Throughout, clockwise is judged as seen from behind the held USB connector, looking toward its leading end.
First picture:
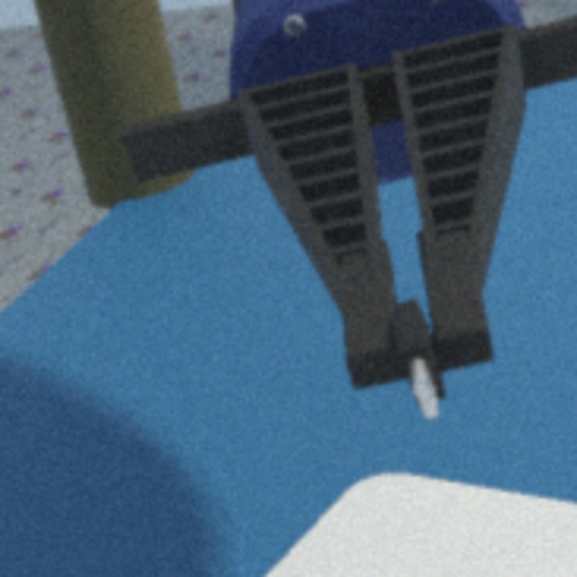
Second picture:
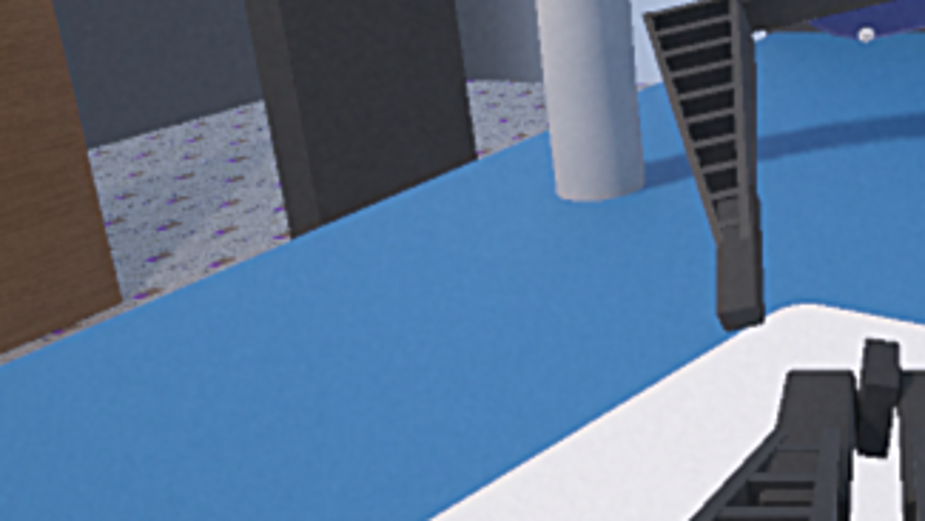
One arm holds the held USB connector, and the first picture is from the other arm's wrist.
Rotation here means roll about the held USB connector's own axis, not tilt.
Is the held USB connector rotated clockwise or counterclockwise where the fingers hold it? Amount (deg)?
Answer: Clockwise, 7.8°

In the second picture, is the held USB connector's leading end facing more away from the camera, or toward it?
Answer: Away
